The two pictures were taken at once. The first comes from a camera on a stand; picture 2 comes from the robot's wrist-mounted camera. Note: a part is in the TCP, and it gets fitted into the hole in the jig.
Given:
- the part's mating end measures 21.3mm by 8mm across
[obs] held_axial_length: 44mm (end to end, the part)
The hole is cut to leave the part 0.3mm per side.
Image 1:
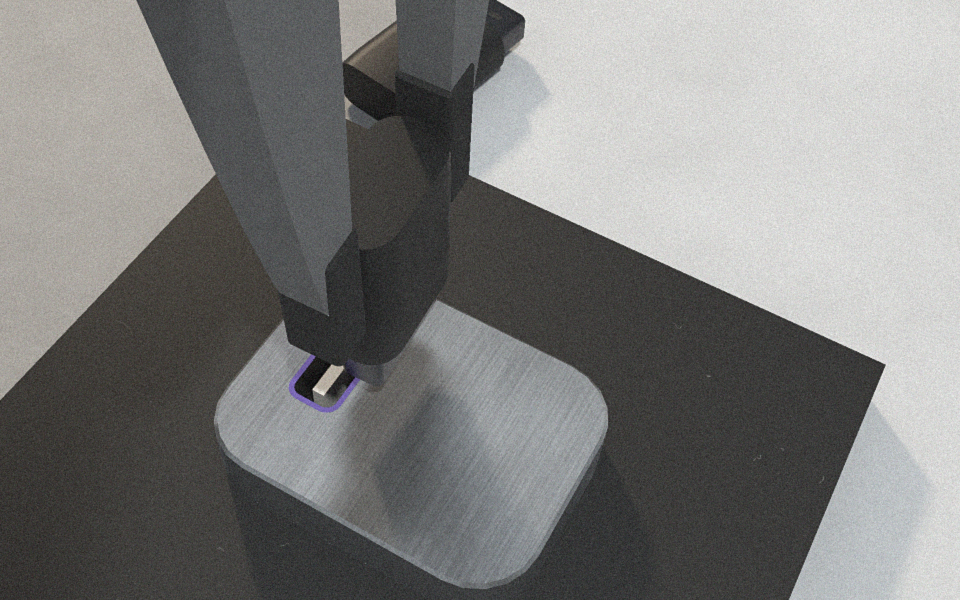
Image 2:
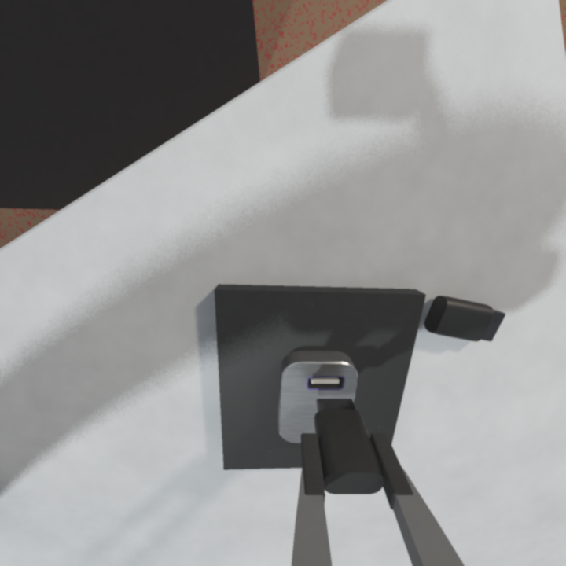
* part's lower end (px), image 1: [390, 332]
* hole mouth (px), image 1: [344, 355]
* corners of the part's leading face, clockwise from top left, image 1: [400, 279], [439, 296], [380, 390], [339, 370]
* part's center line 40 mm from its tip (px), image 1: [383, 195]
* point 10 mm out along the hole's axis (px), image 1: [341, 324]
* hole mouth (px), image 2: [325, 382]
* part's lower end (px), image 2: [333, 403]
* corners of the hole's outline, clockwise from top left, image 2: [308, 377], [344, 377], [342, 388], [307, 388]
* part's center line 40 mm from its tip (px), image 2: [351, 474]
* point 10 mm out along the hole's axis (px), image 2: [329, 394]
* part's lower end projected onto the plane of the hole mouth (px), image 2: [330, 393]
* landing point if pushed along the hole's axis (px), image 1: [391, 358]
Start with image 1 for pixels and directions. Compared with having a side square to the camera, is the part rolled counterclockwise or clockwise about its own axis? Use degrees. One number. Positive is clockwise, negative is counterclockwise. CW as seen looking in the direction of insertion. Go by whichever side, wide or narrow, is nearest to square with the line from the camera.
32
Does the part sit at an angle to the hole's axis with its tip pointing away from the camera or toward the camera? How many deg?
away, 3°
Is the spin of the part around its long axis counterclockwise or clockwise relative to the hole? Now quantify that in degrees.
counterclockwise, 2°
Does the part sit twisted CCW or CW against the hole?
It sits twisted 2° CCW.
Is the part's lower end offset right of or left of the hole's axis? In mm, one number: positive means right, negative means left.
9
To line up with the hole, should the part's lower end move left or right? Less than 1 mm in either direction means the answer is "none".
left
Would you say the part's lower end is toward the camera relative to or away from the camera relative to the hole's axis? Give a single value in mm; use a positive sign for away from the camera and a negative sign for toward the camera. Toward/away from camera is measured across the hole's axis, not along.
-1
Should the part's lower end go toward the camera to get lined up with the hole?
no
